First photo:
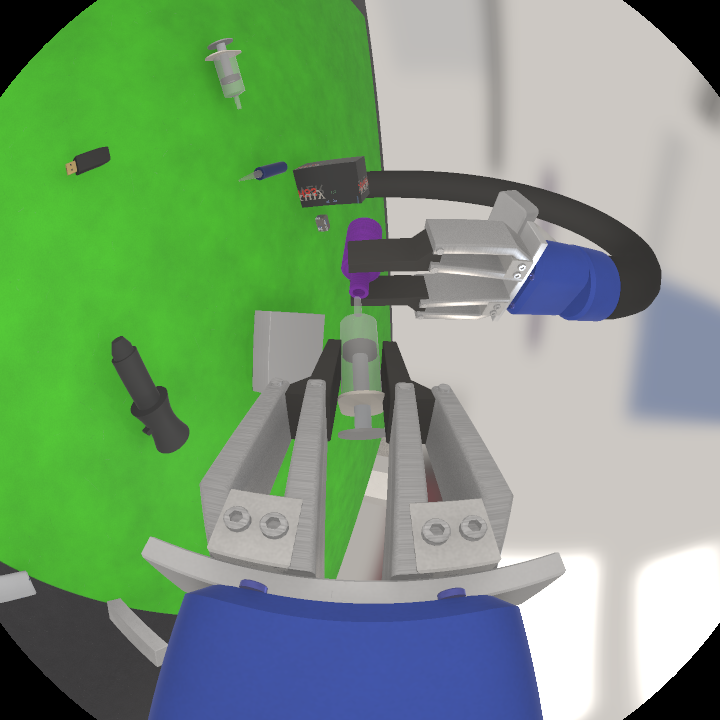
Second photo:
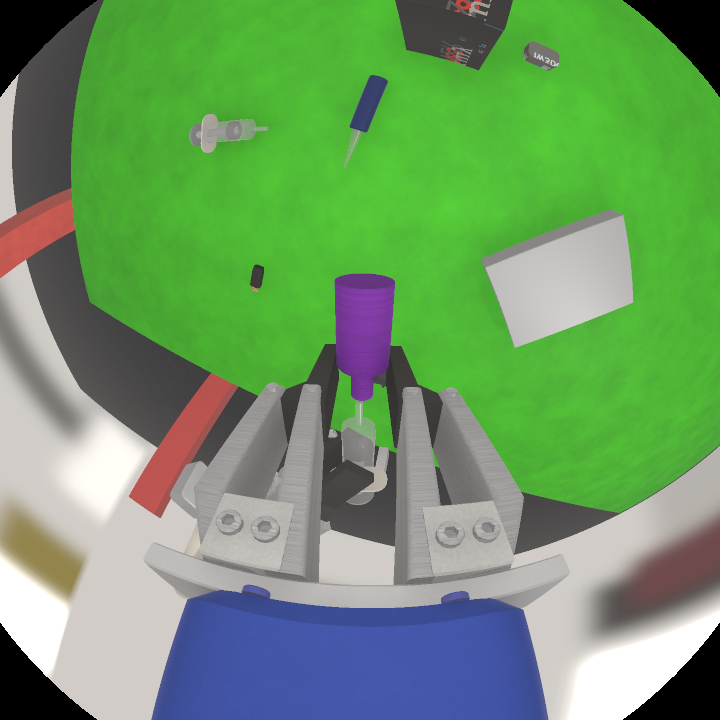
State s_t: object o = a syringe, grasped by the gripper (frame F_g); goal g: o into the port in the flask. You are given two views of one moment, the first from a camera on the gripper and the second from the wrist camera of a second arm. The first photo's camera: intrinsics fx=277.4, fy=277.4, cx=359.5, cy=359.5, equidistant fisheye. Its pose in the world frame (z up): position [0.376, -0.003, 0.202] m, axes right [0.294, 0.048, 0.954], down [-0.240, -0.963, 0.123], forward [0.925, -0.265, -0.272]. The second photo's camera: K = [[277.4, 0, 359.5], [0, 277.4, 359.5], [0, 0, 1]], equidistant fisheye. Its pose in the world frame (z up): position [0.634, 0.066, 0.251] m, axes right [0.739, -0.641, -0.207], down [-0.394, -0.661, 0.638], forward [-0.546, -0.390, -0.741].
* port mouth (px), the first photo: [358, 292]
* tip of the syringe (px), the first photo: [357, 298]
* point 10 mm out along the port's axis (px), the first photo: [357, 305]
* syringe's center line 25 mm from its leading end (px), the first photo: [358, 333]
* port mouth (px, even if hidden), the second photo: [361, 393]
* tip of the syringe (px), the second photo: [359, 401]
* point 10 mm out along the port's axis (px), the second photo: [361, 407]
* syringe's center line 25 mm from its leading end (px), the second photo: [358, 434]
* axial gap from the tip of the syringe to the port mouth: 0.0059 m
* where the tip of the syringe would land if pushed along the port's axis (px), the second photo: [359, 393]
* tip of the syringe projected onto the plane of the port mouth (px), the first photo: [358, 291]

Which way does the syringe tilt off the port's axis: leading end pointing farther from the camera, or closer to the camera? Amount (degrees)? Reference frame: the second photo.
6° farther

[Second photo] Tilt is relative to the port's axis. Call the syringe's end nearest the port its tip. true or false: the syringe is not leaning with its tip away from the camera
false

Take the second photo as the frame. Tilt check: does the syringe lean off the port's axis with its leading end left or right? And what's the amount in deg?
0°

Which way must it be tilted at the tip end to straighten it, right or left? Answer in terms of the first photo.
right

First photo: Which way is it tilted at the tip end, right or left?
left
